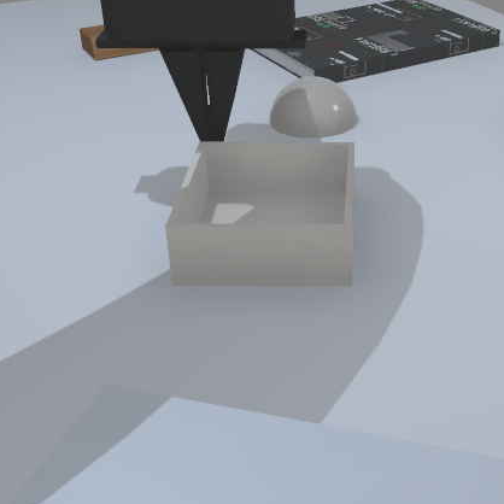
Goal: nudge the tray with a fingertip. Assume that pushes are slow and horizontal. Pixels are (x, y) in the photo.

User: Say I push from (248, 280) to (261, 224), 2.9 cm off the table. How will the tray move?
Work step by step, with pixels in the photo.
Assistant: In the photo, it goes mostly up.
The center of mass is at (270, 216). Projected to the push's height, it's at (269, 194).
The push's line passes through the center of mass.
Pushing up, through the center of mass, slides it with almost no turn.
Answer: It slides along with almost no turn.
